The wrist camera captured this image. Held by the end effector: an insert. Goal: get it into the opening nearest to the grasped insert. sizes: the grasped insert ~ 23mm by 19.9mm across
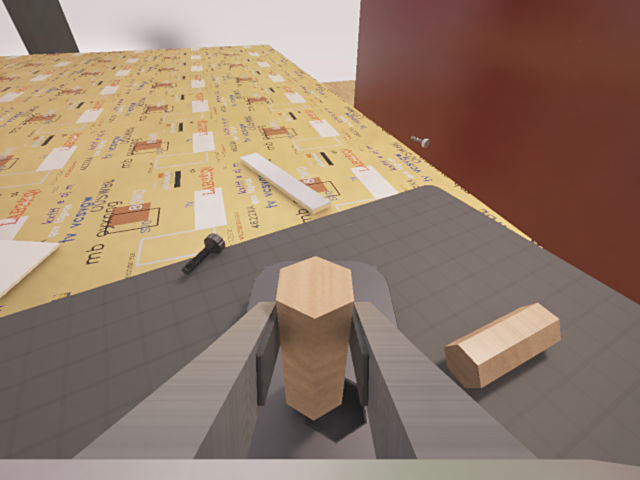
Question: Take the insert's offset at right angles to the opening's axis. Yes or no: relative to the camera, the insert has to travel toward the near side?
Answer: Yes
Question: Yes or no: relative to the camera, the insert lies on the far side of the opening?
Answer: Yes
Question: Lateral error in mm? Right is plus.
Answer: -8 mm
